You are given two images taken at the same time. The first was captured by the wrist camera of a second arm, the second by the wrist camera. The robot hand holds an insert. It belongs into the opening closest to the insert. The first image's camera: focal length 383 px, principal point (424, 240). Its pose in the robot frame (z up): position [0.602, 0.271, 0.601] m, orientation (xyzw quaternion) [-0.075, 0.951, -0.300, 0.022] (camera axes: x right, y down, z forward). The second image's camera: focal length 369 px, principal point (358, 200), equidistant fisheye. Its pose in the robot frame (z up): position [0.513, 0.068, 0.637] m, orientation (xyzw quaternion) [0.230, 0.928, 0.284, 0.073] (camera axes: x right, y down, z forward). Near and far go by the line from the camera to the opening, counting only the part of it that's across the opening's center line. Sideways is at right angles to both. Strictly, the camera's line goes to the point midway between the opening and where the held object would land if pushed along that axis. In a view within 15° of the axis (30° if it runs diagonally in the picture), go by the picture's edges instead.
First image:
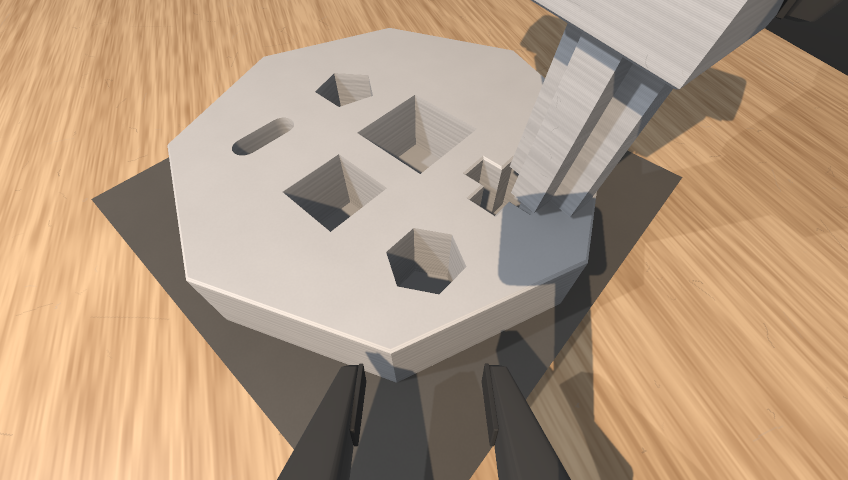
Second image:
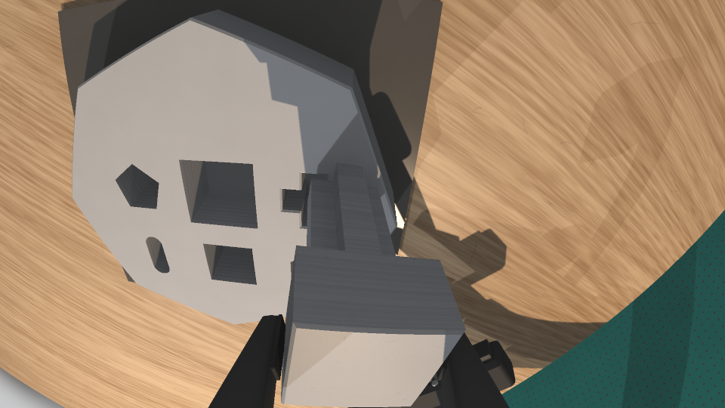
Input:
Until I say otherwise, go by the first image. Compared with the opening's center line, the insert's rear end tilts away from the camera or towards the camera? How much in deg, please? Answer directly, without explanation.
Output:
towards, 1°
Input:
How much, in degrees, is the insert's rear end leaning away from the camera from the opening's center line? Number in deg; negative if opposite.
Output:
-1
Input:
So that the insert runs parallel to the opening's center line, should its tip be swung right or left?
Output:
right
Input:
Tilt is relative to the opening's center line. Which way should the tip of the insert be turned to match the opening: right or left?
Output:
Right
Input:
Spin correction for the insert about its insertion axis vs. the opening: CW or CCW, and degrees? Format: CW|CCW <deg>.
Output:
CCW 8
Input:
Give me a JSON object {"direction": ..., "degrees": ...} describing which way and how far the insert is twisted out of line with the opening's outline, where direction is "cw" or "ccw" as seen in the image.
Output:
{"direction": "cw", "degrees": 8}
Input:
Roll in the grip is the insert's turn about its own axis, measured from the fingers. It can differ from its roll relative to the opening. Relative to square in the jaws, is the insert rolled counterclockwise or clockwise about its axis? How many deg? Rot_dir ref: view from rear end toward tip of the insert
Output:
clockwise, 13°
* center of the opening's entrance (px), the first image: (505, 183)
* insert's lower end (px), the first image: (548, 183)
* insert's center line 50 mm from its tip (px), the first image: (607, 79)
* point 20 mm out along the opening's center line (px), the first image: (514, 148)
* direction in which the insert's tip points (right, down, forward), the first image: [-0.09, 0.53, 0.85]
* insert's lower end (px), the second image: (342, 193)
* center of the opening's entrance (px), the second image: (313, 202)
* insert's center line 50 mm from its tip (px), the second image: (350, 262)
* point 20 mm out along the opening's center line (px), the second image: (309, 226)
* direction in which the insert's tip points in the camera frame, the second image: [-0.10, -0.55, 0.83]
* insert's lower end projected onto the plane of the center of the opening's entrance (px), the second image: (342, 190)
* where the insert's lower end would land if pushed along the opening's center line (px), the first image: (546, 189)
